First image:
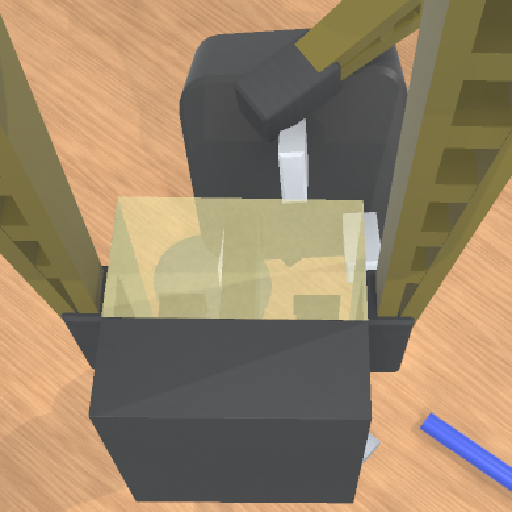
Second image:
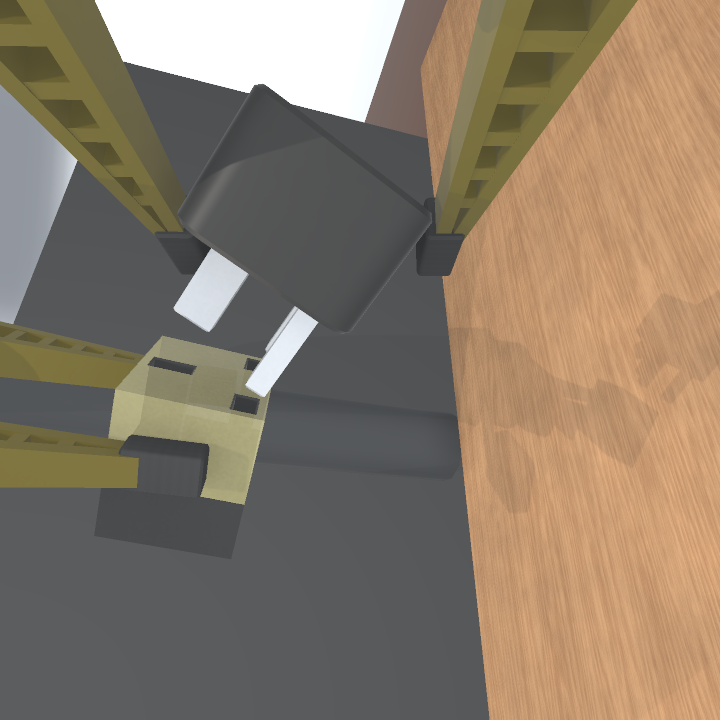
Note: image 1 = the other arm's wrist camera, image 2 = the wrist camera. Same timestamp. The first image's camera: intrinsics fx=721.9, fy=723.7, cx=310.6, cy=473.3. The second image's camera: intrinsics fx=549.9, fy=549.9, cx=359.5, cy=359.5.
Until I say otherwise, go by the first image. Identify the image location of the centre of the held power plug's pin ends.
(296, 225)
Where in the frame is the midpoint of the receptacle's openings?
(246, 266)
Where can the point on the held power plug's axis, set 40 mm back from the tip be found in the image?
(298, 127)
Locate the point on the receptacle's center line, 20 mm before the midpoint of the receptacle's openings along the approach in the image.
(250, 167)
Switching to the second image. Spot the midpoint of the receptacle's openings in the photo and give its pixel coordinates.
(207, 373)
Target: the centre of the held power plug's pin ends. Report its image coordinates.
(225, 341)
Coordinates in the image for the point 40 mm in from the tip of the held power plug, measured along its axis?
(342, 168)
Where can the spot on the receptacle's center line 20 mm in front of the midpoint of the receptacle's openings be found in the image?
(225, 285)
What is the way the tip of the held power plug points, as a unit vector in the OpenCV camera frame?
[-0.59, 0.77, 0.24]
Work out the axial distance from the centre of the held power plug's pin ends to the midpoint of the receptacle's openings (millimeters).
10.8 mm
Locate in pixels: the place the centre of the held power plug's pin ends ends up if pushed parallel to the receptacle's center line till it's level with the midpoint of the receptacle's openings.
(215, 390)
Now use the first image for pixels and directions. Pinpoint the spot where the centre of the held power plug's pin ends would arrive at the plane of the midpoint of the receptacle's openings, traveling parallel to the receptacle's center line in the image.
(296, 279)
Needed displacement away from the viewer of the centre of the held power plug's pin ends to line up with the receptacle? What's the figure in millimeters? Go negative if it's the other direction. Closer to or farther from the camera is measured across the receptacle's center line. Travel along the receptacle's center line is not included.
-2.7
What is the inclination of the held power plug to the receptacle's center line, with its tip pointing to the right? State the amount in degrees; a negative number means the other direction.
-1.3
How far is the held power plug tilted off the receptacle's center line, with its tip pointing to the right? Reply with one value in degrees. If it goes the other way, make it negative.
-1.3
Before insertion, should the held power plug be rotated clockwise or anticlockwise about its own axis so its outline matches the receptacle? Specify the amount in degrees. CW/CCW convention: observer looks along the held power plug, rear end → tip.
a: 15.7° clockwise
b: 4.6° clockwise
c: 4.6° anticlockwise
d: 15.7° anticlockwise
c
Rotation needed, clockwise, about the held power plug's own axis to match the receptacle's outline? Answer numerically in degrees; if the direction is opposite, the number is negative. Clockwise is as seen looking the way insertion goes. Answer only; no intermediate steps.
-4.6
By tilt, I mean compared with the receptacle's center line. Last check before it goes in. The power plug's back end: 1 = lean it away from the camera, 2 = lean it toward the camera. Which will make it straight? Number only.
2
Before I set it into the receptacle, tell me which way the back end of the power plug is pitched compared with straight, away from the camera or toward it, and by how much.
Away from the camera by 20.4°
